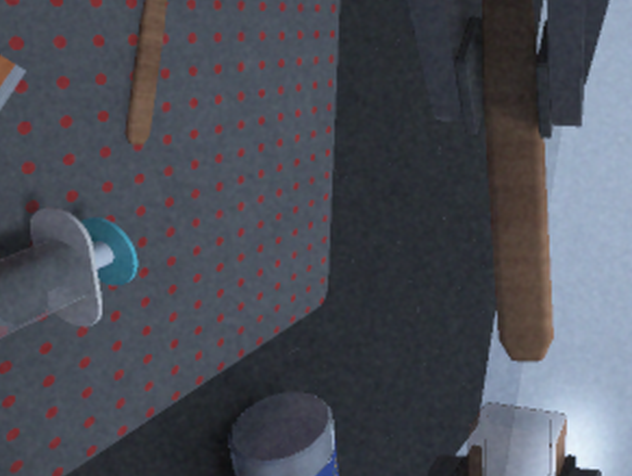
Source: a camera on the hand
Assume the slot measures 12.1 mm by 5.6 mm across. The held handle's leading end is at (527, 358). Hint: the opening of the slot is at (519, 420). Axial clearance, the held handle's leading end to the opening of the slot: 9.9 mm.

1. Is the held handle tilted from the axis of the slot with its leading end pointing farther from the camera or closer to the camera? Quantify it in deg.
closer, 1 degree
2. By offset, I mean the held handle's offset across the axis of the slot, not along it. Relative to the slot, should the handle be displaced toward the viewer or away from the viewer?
Toward the viewer
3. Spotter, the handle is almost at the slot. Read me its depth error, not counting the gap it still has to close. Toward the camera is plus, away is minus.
-4.3 mm
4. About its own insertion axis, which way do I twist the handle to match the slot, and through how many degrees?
Clockwise, through 6 degrees.
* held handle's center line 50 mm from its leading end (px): (512, 85)
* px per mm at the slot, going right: 5.5
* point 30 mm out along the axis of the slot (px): (523, 261)
